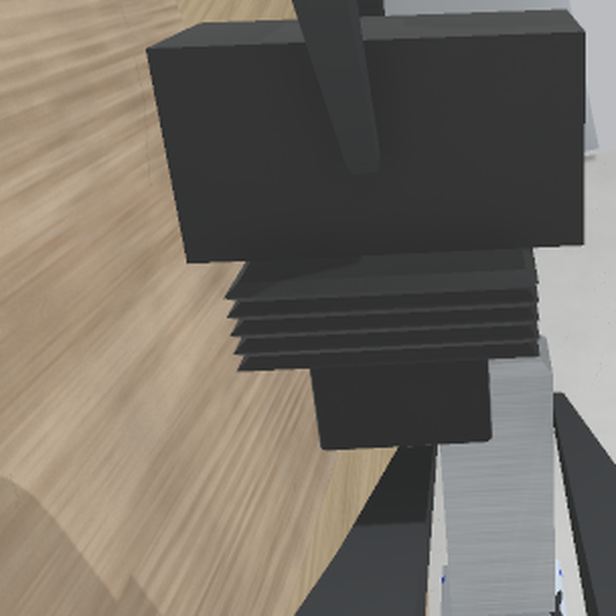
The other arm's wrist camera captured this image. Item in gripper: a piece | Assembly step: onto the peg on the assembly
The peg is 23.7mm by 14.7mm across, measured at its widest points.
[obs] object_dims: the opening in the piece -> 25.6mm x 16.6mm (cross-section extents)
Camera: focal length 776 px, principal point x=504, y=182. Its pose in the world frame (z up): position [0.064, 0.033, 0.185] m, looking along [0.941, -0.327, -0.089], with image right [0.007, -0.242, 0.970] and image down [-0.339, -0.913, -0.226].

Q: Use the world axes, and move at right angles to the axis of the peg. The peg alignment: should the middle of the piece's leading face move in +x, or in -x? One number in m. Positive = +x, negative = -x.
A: +0.026
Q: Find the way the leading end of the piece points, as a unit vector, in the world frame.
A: [0.01, -0.98, -0.21]
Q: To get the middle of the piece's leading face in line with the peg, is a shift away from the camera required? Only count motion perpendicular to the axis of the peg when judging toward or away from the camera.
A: Yes
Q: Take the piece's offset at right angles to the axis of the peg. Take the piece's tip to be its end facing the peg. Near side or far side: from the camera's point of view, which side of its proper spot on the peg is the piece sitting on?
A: Near side
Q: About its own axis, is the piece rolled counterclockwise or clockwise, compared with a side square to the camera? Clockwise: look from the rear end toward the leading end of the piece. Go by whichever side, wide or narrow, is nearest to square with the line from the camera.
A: Clockwise
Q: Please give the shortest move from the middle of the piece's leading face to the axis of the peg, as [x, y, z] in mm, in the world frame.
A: [26.4, -2.9, 13.5]
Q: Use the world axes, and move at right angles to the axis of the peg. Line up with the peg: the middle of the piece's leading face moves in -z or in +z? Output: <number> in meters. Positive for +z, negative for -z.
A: +0.013
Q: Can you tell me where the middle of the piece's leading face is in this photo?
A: x=410, y=410
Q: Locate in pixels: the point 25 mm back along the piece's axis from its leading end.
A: x=399, y=283
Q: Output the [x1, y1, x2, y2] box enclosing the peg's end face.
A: [444, 333, 542, 366]
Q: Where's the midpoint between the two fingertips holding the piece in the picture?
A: x=376, y=145
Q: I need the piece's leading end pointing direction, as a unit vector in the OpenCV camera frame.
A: [0.03, 0.94, 0.35]
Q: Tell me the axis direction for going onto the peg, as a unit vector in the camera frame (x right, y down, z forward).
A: [0.03, 0.94, 0.34]
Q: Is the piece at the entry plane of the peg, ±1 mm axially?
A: No
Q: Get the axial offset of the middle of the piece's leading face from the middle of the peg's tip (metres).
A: 0.004 m
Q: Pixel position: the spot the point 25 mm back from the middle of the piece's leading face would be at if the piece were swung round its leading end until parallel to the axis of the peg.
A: x=399, y=283
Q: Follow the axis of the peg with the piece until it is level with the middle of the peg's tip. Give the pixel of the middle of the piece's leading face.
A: x=412, y=431
